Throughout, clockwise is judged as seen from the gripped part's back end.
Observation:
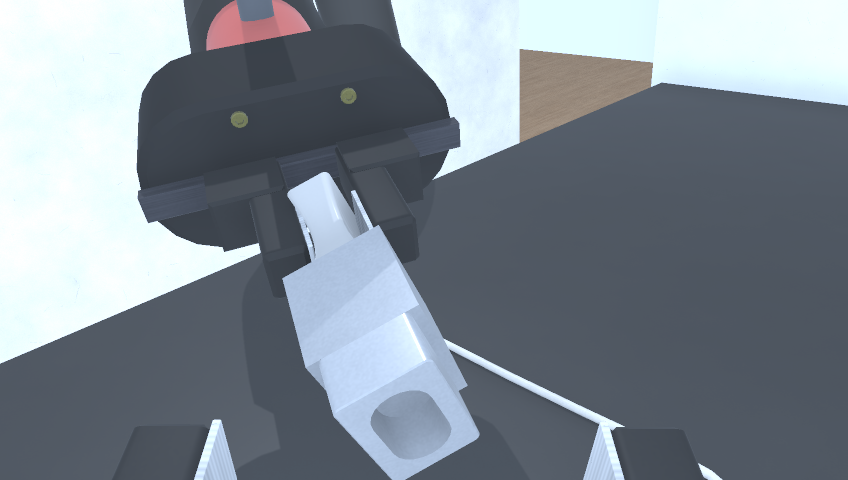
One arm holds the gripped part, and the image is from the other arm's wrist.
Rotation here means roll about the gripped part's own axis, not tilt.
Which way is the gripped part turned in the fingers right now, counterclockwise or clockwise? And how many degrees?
Clockwise, 18 degrees
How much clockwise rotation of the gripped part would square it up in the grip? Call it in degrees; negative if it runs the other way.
-18
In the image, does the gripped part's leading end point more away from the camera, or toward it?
Toward
